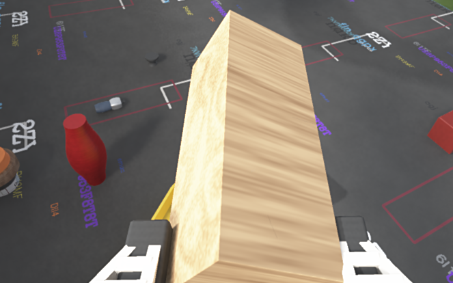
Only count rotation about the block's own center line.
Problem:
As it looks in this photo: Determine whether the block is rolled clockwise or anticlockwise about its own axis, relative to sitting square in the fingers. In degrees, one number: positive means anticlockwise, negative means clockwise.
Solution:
-31
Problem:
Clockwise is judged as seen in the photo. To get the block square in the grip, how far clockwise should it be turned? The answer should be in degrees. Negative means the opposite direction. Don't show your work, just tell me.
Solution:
-31
